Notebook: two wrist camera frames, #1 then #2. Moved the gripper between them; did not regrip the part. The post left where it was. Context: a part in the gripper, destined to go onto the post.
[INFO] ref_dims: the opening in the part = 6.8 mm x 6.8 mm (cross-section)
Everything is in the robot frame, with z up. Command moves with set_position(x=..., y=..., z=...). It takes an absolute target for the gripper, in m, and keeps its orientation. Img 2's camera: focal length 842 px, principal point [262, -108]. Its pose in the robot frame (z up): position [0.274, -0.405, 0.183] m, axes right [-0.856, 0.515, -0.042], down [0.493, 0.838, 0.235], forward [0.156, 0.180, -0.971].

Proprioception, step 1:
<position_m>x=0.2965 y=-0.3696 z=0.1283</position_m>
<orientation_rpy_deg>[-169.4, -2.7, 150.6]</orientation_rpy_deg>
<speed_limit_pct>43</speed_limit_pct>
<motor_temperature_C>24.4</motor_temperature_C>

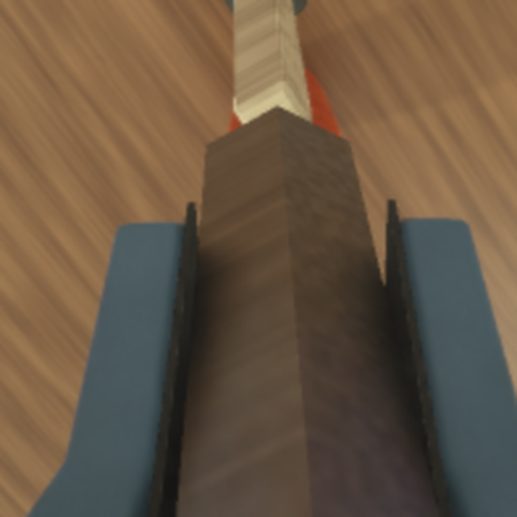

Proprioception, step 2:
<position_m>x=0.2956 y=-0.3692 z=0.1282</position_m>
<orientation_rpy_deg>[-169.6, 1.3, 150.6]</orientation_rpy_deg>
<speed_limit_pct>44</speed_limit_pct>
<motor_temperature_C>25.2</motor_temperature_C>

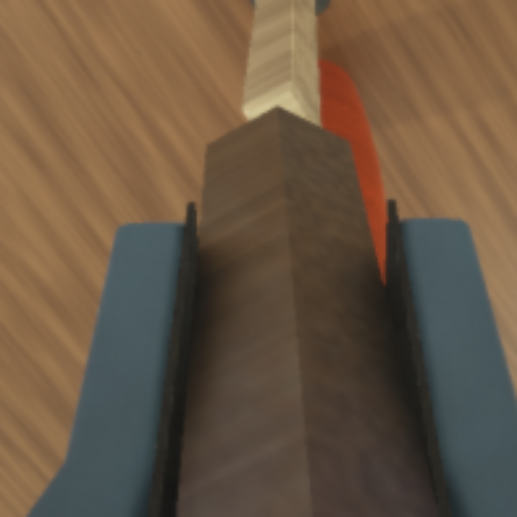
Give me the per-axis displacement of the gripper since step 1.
x=-0.0009 y=0.0004 z=-0.0001
